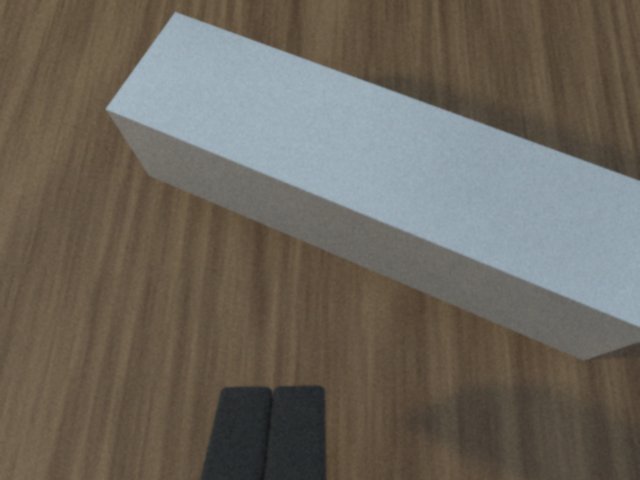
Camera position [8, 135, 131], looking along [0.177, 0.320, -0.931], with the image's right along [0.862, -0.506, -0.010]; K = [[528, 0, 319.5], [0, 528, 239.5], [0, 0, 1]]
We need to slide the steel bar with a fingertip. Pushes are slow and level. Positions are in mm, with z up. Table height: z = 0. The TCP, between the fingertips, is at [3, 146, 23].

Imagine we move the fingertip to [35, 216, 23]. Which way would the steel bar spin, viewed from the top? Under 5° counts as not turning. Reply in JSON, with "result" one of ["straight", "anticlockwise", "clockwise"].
{"result": "clockwise"}

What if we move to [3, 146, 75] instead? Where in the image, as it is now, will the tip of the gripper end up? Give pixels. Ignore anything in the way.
[229, 372]
